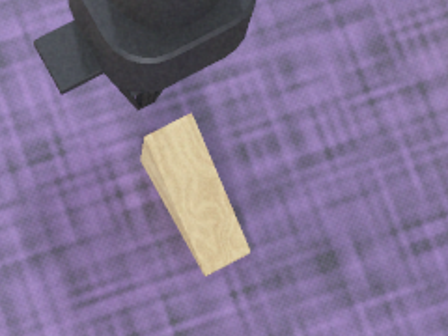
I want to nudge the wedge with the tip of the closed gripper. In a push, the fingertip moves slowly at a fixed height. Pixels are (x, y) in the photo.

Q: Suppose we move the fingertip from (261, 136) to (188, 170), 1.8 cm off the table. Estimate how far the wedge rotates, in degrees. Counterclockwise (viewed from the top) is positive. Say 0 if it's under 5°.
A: 20
